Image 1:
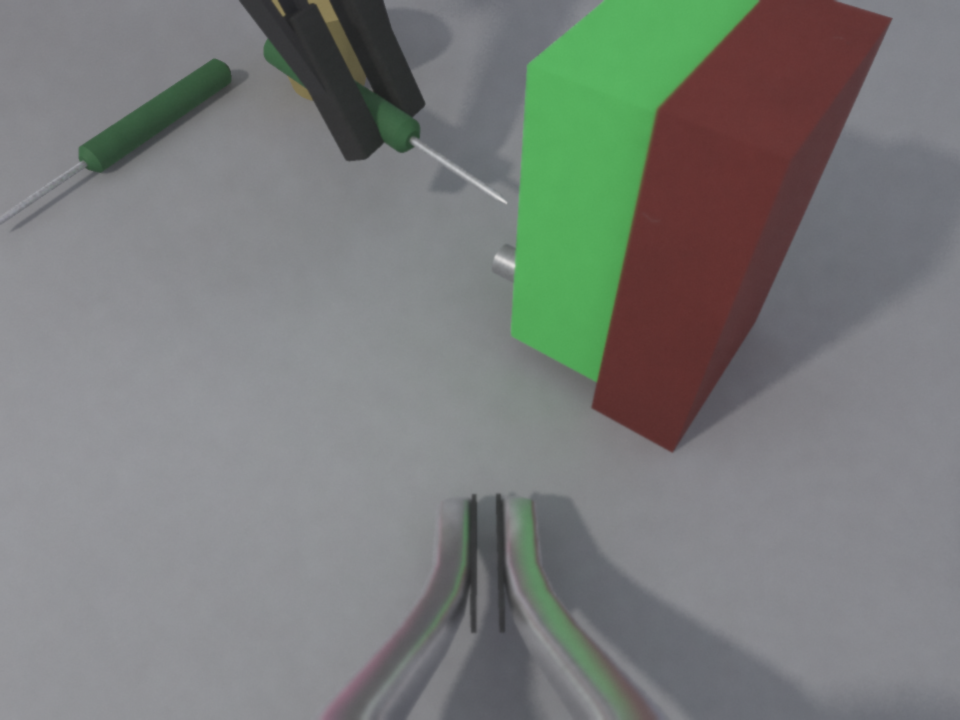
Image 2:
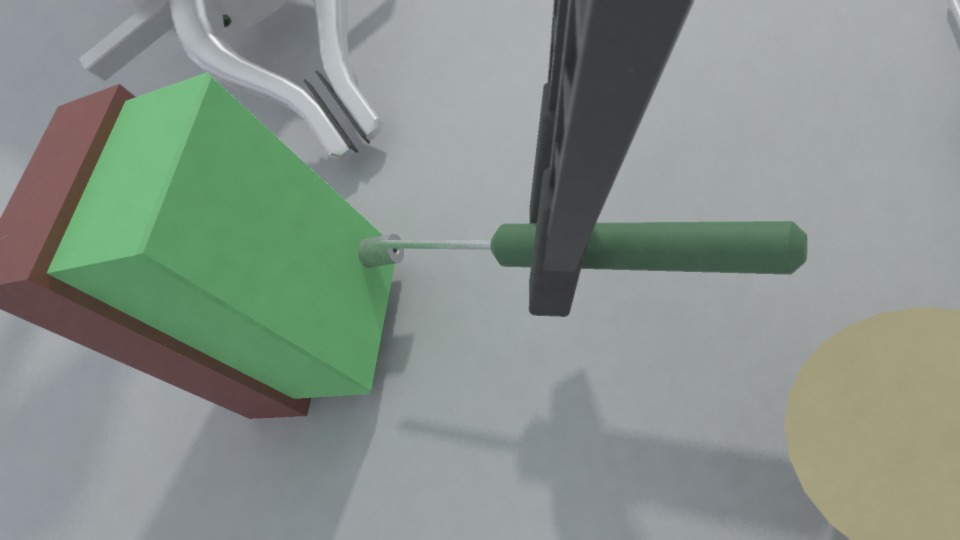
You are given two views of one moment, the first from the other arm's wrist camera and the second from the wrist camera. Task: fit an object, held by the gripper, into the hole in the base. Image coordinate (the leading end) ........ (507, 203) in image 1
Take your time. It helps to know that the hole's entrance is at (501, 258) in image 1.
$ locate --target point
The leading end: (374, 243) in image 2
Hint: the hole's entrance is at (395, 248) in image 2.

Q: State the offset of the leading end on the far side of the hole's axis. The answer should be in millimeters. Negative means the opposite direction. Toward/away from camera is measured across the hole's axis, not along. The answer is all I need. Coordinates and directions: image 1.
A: -4.3

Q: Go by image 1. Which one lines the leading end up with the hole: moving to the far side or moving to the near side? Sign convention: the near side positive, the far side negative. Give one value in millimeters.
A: -4.3

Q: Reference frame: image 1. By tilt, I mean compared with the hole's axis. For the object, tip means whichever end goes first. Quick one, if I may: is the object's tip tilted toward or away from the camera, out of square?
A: Toward

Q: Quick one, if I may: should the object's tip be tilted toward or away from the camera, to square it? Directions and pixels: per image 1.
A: Away

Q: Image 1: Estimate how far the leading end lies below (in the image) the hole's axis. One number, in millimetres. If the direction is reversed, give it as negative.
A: -11.4

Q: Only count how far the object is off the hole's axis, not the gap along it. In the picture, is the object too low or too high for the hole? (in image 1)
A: It's too high in the picture.

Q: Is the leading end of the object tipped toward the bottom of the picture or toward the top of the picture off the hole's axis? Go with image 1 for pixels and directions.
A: Down

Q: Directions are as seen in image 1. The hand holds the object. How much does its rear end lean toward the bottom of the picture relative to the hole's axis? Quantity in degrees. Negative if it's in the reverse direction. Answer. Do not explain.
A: -8

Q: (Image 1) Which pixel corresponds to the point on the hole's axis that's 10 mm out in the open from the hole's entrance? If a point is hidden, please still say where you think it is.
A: (464, 240)

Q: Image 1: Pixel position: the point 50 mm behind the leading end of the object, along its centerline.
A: (361, 105)

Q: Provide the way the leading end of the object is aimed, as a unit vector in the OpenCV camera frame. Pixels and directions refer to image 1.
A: [0.70, 0.57, -0.42]

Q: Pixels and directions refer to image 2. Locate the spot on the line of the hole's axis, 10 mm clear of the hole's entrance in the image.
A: (432, 242)

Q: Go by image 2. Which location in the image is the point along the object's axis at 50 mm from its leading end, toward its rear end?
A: (585, 245)

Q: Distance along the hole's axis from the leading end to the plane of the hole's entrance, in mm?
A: 2.4 mm

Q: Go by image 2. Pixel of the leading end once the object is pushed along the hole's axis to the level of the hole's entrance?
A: (365, 245)

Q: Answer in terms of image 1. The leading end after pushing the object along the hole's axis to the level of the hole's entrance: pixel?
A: (516, 207)
